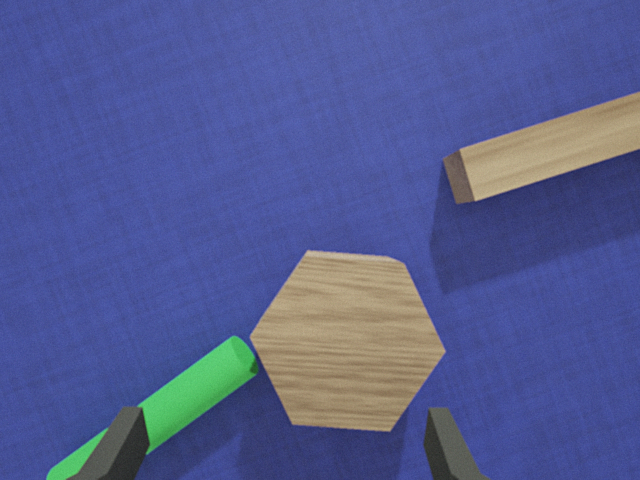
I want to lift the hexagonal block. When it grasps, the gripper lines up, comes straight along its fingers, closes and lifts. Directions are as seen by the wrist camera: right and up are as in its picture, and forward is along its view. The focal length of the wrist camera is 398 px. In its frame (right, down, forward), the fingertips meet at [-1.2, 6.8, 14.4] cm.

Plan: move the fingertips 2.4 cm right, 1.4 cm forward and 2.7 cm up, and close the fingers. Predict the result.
It's held firmly, and lifts cleanly.
